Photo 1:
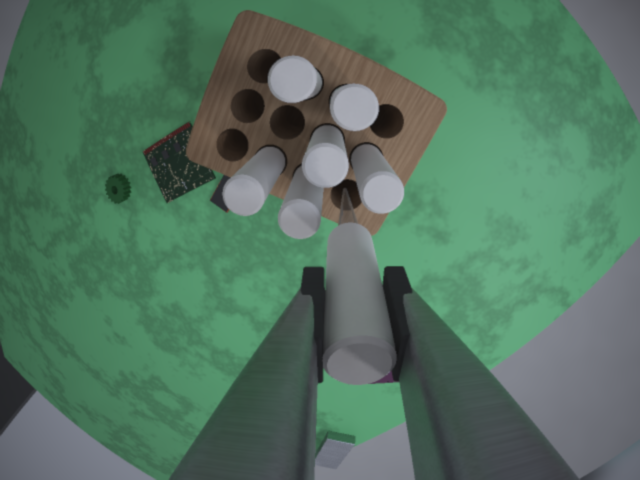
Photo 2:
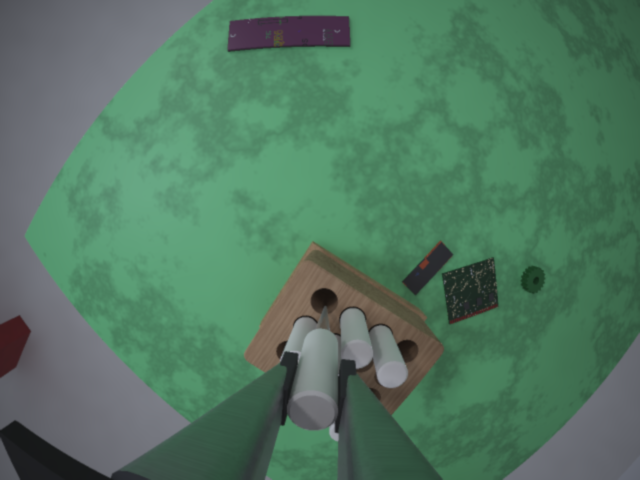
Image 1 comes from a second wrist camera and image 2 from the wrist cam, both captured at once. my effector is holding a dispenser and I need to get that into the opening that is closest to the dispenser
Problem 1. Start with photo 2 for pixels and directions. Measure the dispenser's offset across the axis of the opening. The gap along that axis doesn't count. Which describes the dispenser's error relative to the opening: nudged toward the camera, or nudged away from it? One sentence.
It's nudged away from the camera.

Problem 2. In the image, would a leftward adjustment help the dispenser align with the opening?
Yes

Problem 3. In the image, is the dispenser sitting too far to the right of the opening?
Yes

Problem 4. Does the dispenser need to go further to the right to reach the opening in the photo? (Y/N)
N
